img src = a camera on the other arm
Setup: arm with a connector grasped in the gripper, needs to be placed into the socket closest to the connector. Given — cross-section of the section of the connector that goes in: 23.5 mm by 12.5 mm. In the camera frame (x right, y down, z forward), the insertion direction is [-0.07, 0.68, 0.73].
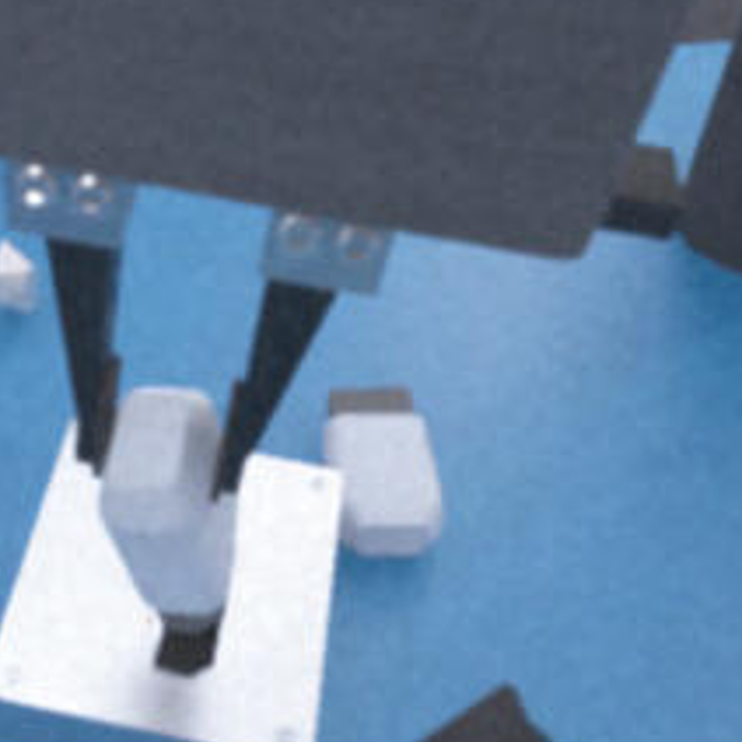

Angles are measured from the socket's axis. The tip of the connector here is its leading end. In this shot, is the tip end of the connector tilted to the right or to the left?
It's tilted to the right.
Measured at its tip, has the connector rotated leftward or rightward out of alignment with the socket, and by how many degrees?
Rightward, 14°
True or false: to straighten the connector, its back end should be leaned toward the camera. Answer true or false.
false
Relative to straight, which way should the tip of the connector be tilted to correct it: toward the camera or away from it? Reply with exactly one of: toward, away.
toward
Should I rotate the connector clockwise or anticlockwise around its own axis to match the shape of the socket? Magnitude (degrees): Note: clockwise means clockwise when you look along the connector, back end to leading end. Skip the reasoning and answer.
0 deg
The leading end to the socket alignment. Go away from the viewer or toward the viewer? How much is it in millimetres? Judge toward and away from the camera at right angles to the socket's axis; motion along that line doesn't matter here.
0 mm
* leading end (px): x=202, y=579
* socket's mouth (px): x=191, y=629
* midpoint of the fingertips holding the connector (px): x=159, y=469
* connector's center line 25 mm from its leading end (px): x=180, y=522
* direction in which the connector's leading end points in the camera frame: [0.23, 0.49, 0.84]
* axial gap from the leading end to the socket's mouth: 17 mm
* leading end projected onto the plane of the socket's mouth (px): x=191, y=629
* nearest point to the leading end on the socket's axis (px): x=201, y=580
